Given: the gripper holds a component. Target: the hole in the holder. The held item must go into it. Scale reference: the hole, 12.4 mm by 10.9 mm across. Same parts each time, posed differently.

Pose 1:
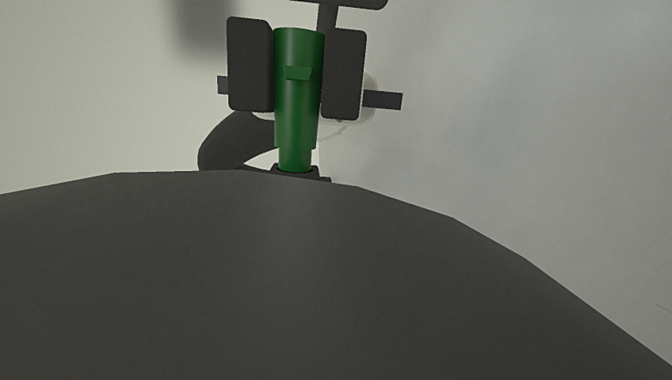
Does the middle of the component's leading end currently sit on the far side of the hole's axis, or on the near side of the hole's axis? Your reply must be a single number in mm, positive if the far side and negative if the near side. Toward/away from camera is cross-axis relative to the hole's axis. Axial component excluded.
-0.1
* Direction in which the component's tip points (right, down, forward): [-0.08, 0.95, 0.29]

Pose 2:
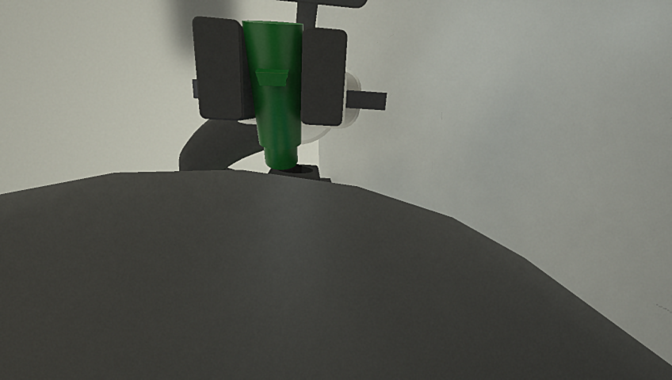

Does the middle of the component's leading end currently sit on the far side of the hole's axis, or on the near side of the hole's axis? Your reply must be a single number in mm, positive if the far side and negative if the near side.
+1.8
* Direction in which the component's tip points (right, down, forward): [-0.05, 0.83, 0.56]

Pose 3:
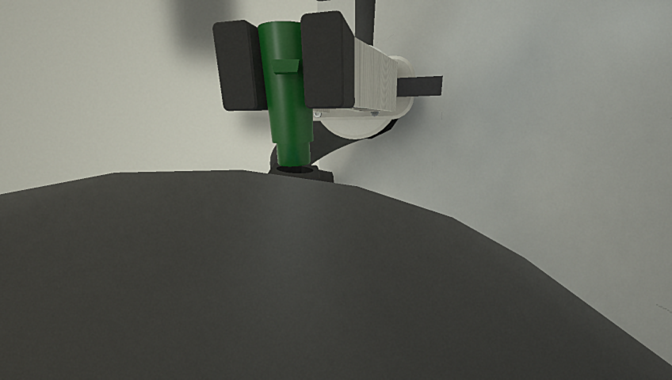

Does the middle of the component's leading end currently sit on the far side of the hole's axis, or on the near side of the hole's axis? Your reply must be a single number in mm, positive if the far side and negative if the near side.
+0.5
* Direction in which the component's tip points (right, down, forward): [0.02, 0.96, 0.29]

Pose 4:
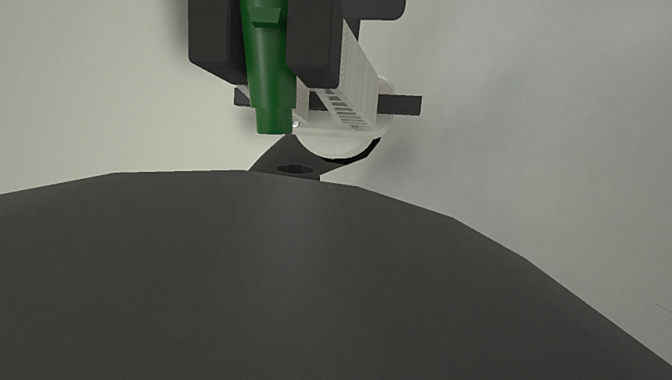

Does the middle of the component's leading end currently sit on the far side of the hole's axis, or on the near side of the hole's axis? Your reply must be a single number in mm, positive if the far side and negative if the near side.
-3.4
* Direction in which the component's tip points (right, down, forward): [-0.01, 0.96, 0.29]

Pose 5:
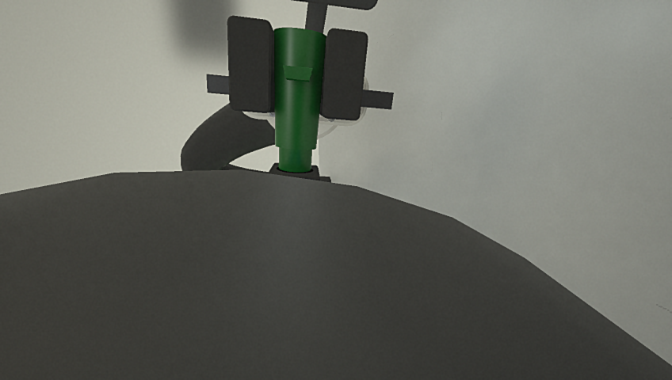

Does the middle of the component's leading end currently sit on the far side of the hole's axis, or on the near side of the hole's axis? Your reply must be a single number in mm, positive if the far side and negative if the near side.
0.0
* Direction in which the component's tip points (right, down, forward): [-0.08, 0.95, 0.29]

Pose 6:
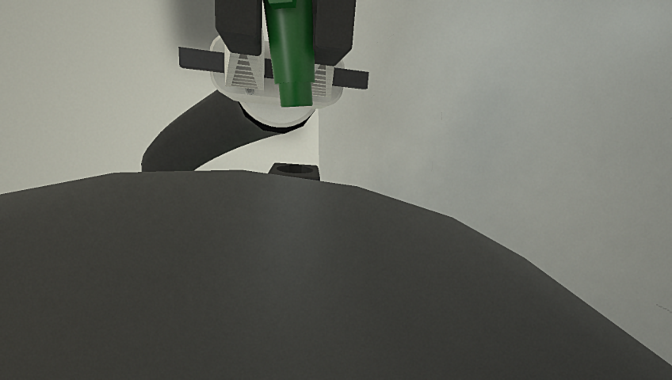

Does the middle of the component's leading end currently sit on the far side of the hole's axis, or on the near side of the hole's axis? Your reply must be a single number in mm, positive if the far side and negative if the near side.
+5.8
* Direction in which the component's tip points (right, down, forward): [0.05, 0.95, 0.31]

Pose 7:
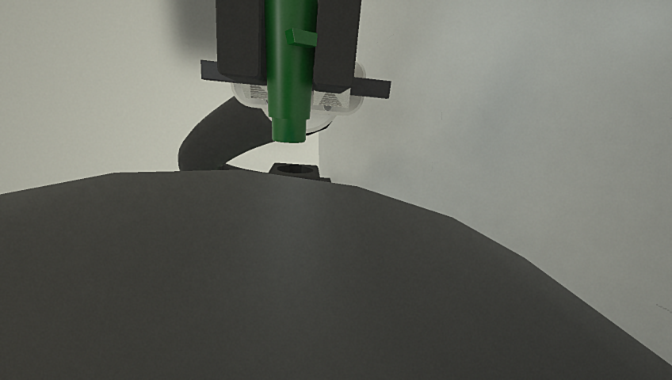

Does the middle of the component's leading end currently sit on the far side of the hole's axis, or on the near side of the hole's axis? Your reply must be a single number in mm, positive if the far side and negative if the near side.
+0.5
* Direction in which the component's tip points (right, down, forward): [-0.07, 0.94, 0.32]
